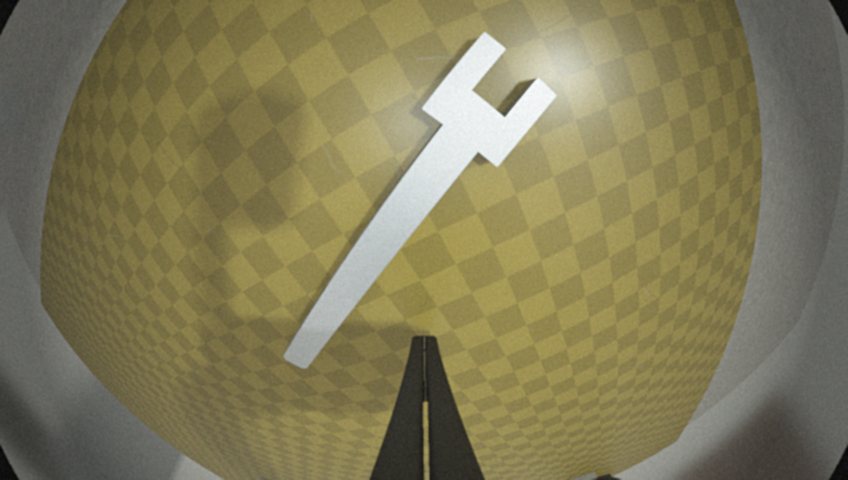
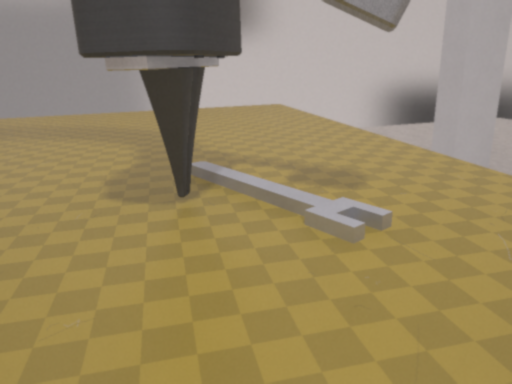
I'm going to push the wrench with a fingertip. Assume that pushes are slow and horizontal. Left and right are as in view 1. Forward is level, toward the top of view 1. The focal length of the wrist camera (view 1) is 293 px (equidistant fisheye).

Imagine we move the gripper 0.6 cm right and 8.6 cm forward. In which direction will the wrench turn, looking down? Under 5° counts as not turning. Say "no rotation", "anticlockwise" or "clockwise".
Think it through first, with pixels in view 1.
The push goes from (424, 338) to (444, 131).
In view 1, it goes mostly up.
The center of mass is at (384, 233).
The push's line passes right of the center of mass.
Pushing up, right of the center of mass, turns it counterclockwise.
Answer: anticlockwise

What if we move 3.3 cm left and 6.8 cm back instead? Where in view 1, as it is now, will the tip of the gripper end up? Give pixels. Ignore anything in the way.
(369, 412)

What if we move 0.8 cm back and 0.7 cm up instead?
(424, 360)
